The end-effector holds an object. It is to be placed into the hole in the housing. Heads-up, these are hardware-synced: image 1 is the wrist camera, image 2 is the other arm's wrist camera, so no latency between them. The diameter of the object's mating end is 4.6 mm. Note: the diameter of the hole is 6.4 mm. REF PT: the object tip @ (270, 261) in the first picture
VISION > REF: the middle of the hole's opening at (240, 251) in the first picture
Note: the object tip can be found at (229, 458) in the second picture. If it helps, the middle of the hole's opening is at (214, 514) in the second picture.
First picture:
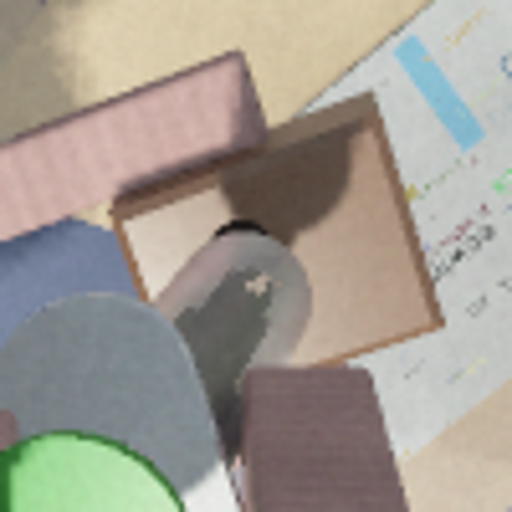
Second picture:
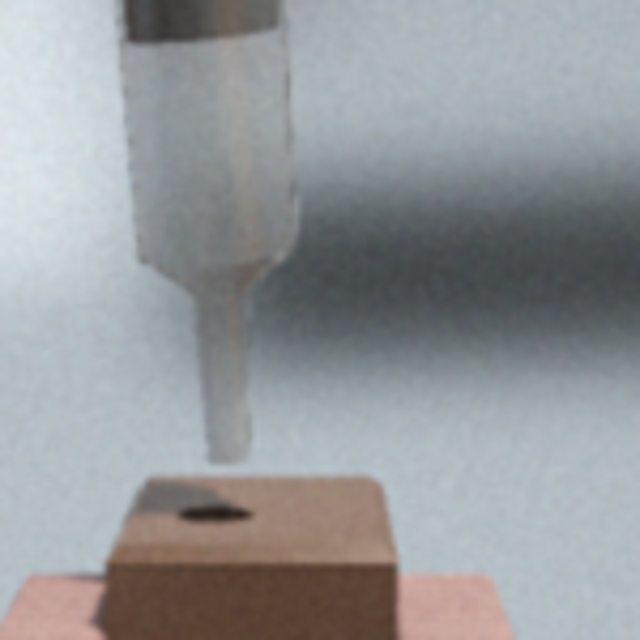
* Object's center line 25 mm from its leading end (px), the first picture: (227, 324)
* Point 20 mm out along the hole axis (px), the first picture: (236, 300)
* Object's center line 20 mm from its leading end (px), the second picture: (213, 204)
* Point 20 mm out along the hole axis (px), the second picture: (213, 258)
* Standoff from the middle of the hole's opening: 4.1 mm
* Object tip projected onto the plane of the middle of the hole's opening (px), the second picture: (229, 507)
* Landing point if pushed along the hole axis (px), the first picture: (270, 252)
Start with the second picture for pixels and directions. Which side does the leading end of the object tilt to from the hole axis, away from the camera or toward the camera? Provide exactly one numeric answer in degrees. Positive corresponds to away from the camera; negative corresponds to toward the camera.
7
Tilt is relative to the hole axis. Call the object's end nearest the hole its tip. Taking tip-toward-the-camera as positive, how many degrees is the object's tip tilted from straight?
-7 degrees
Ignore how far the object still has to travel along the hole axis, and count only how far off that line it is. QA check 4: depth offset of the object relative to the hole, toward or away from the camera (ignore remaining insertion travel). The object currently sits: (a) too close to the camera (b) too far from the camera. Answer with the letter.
b
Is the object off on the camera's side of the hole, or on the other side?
the other side
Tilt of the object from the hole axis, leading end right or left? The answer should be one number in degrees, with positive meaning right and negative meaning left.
4
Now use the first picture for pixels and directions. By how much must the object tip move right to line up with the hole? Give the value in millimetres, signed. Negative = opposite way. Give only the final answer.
-3.0
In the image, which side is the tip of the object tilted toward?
Right
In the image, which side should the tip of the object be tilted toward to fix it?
Left
